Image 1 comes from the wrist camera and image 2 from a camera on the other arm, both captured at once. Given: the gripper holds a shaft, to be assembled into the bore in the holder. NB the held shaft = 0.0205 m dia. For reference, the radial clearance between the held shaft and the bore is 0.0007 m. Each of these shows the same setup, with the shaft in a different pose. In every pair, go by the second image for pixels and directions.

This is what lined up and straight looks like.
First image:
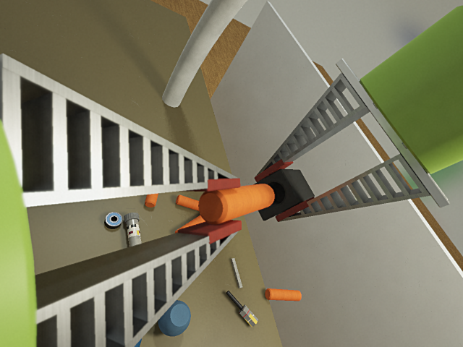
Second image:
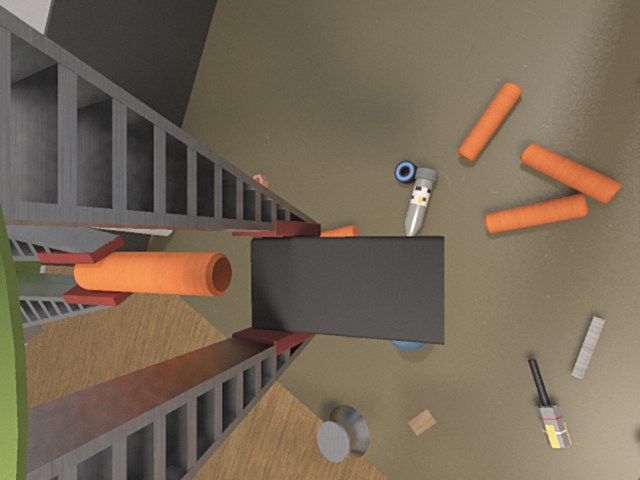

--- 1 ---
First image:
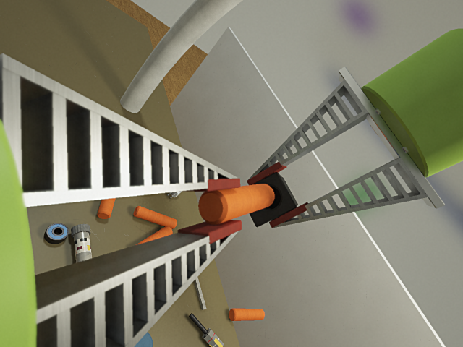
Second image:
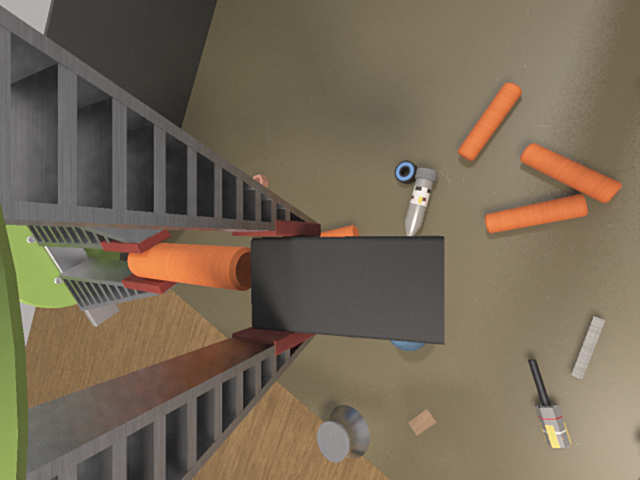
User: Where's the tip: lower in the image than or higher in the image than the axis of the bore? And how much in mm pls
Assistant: 2.7 mm higher
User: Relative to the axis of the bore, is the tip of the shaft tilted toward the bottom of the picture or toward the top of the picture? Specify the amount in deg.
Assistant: 3° down
